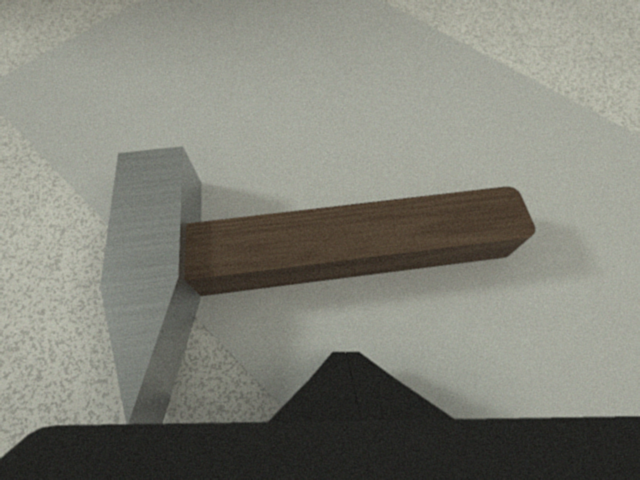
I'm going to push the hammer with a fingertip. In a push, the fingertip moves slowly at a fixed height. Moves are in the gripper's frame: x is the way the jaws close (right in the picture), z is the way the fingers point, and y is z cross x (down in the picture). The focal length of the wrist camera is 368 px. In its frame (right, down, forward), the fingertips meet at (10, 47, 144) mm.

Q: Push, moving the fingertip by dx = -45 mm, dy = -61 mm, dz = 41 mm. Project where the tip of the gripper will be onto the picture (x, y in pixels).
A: (245, 202)

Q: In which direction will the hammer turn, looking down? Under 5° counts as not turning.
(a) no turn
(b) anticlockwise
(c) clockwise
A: b
